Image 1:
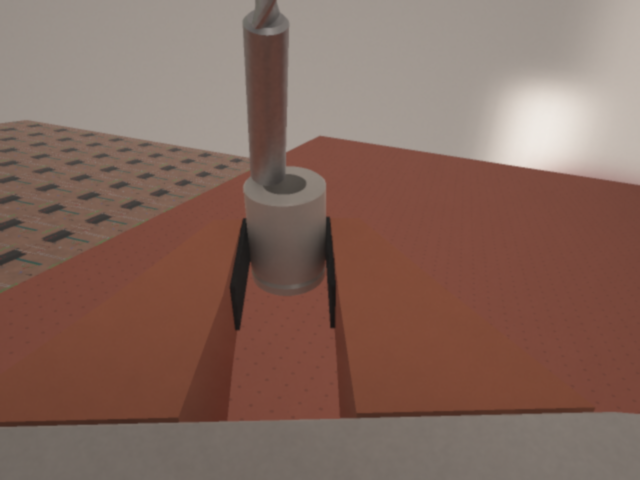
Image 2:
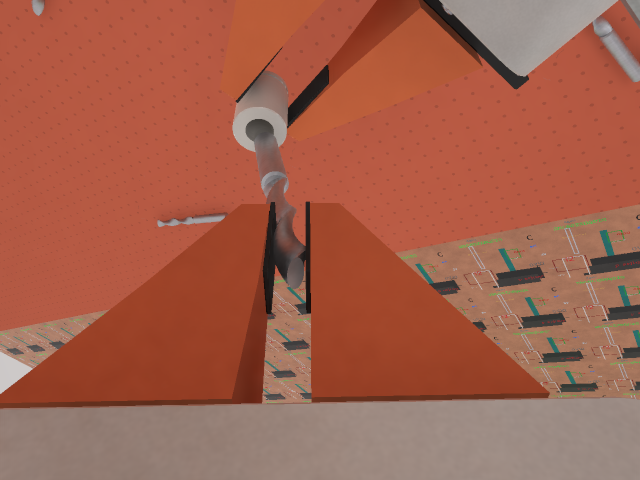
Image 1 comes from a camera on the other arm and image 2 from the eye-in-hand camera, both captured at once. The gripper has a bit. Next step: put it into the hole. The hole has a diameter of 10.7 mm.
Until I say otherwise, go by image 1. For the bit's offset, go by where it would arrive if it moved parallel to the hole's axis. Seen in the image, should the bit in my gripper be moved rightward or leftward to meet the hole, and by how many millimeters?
Rightward, 4 mm
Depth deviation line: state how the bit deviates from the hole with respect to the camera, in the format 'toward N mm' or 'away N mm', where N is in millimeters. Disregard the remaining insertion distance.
away 2 mm
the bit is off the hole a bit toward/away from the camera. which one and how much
away, 2 mm
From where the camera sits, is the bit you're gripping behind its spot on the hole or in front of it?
Behind
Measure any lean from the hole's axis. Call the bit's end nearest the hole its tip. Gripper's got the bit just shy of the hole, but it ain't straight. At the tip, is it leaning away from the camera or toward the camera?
Away
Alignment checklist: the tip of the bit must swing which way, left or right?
right
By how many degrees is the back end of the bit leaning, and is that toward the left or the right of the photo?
2°, toward the right.
